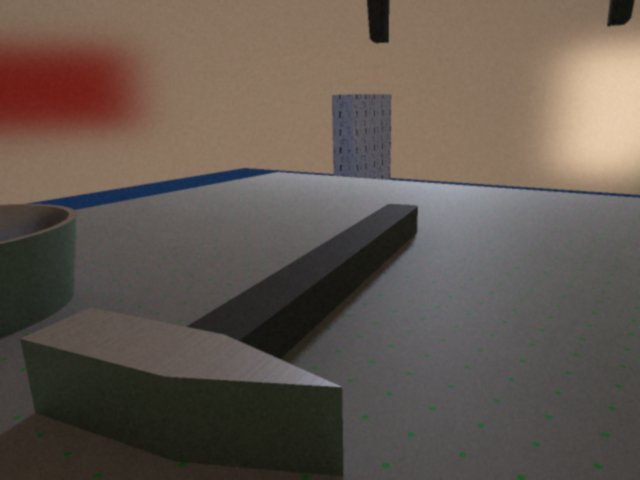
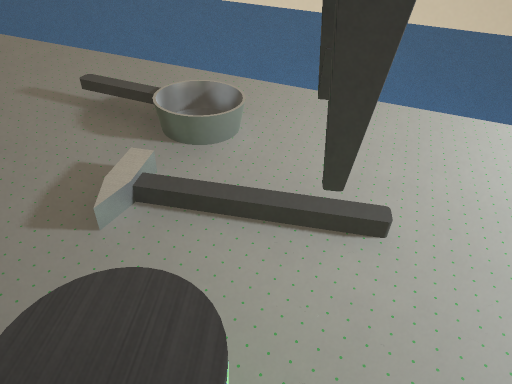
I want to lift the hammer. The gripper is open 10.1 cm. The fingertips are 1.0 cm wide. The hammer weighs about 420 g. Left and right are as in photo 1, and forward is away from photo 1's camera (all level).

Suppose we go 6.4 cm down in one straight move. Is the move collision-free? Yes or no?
Yes
